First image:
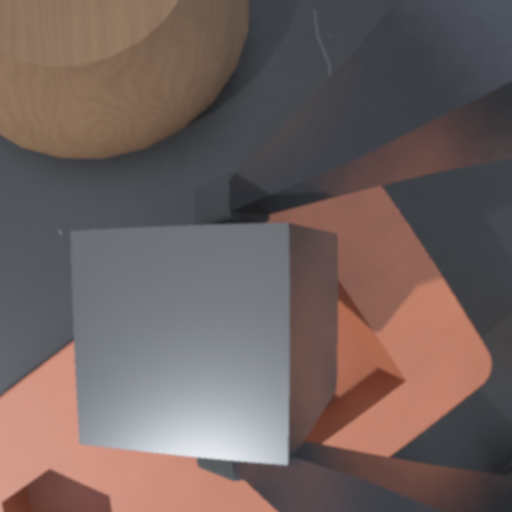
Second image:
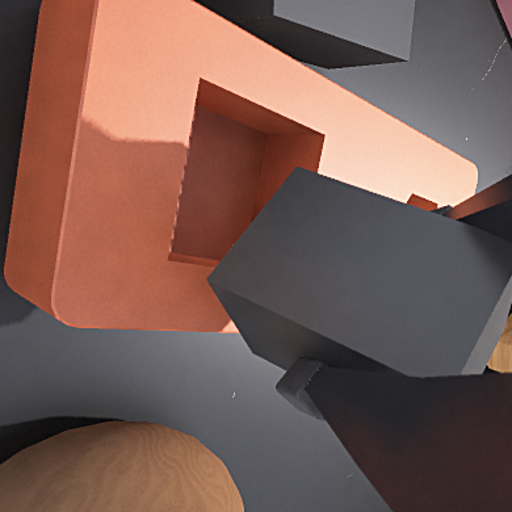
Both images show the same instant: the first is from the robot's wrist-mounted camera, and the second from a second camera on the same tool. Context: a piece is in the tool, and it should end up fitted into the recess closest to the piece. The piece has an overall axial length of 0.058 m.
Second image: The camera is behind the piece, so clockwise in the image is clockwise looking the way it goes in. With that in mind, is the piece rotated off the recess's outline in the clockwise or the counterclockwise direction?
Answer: It's rotated off in the clockwise direction.

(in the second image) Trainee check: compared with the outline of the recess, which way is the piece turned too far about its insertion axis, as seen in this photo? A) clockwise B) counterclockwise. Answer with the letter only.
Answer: A

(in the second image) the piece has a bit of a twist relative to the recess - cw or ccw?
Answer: cw

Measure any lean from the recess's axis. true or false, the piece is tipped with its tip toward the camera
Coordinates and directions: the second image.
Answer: true

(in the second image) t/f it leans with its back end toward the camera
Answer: false

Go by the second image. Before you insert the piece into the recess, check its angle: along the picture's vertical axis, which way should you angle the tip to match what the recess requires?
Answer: Down

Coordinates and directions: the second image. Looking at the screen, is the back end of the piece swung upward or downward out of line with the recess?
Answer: downward

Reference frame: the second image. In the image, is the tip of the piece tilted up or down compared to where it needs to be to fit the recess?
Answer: up

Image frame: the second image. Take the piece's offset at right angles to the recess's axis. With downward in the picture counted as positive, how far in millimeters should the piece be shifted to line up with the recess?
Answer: -18.4 mm

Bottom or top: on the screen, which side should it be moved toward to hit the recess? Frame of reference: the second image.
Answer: top

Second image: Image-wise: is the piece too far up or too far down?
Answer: Too far down
